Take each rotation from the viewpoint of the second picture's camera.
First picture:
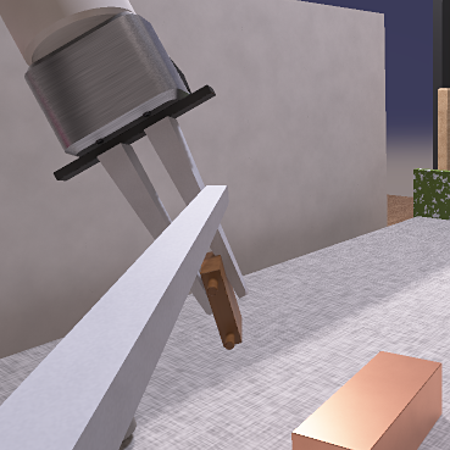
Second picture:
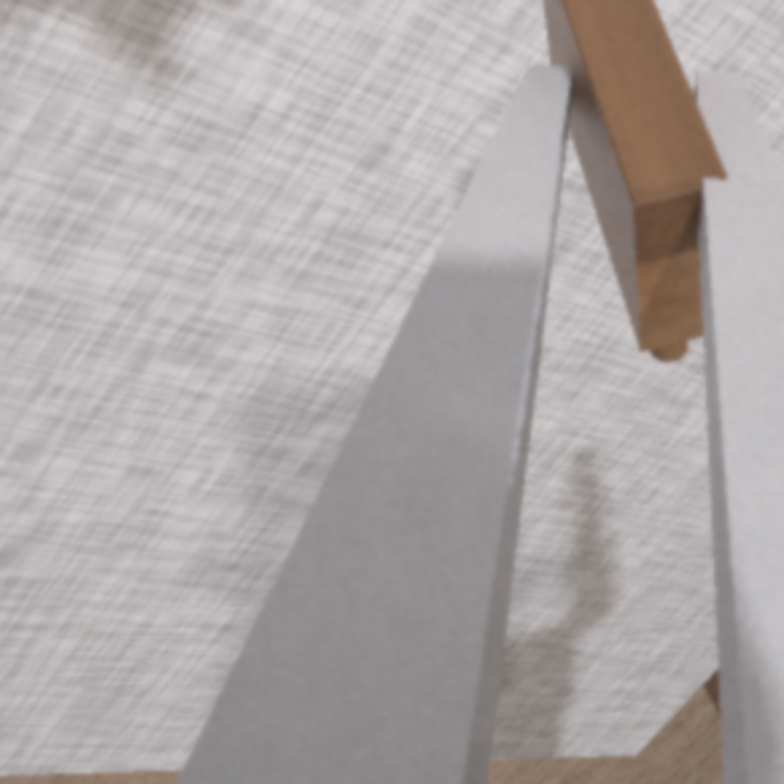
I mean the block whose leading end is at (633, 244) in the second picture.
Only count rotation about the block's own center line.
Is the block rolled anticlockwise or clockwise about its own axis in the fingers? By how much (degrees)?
anticlockwise, 17 deg
